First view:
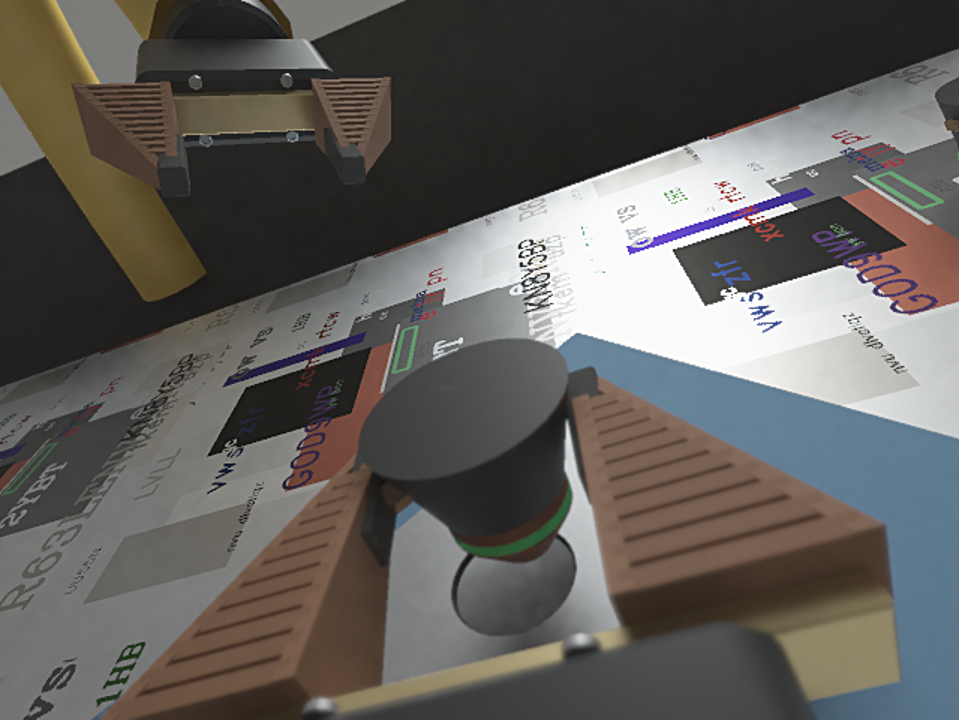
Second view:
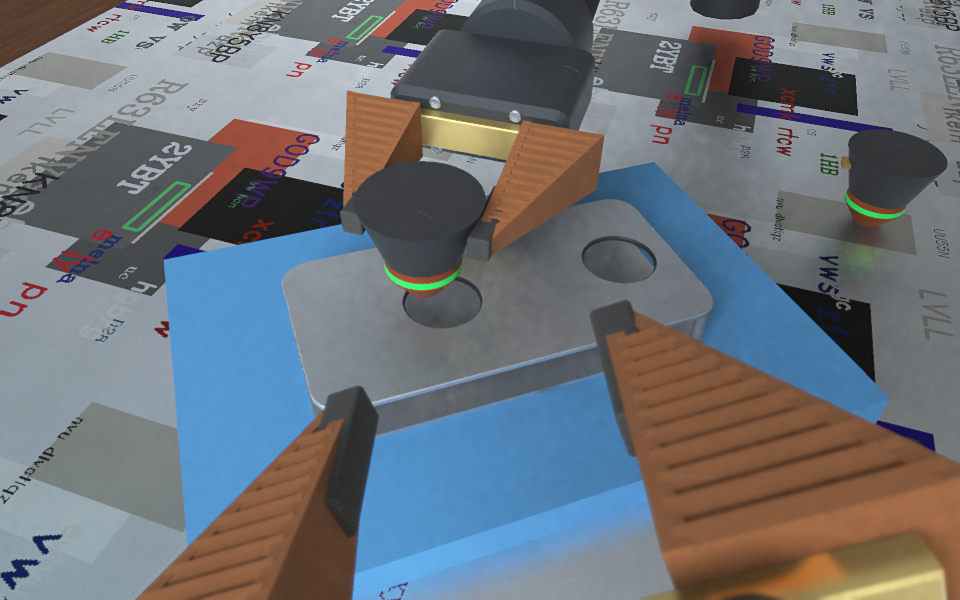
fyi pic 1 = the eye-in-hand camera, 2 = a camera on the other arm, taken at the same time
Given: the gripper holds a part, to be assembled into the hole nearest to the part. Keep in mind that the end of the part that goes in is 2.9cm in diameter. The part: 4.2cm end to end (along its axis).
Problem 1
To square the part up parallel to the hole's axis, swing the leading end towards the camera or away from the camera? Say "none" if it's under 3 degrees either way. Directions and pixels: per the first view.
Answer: none
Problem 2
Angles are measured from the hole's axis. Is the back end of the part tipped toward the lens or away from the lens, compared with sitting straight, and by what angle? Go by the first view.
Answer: Away from the lens, 2.0°
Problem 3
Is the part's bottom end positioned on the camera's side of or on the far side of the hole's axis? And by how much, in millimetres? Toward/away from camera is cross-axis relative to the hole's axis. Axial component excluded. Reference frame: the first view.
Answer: far side, 0.3 mm
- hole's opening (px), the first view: (512, 576)
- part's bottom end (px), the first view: (526, 540)
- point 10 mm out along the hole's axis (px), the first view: (498, 548)
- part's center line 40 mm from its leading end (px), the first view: (463, 407)
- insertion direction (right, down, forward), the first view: [0.35, 0.80, 0.49]
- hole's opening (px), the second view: (442, 300)
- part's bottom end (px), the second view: (424, 285)
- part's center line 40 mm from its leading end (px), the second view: (420, 202)
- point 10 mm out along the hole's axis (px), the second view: (442, 281)
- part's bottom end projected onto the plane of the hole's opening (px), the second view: (425, 300)
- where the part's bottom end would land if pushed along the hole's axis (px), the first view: (536, 562)
